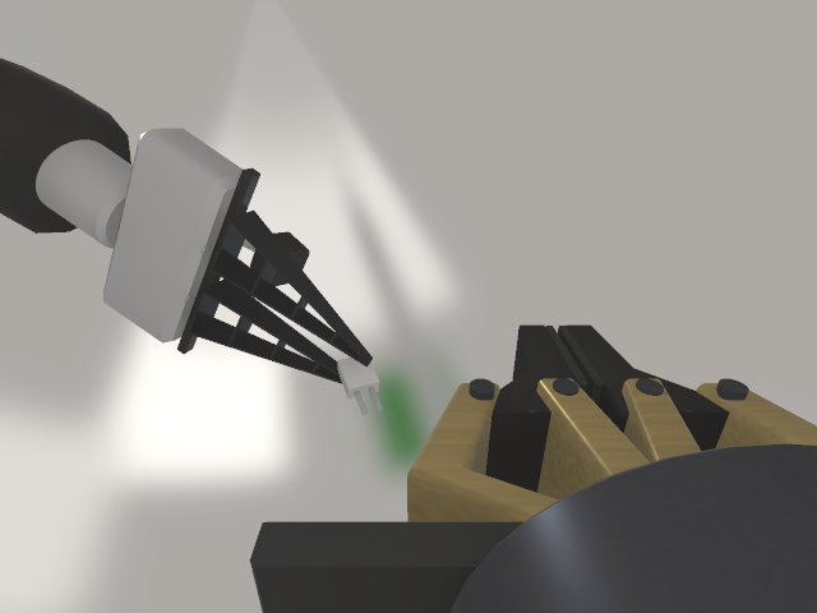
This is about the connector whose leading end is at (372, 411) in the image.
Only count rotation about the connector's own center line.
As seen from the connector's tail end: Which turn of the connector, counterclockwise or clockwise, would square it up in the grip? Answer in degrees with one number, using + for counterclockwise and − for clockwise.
26
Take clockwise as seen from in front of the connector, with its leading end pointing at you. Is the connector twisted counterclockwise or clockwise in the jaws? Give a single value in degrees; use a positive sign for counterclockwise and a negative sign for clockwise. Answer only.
26
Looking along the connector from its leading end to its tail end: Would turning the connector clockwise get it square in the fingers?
Yes
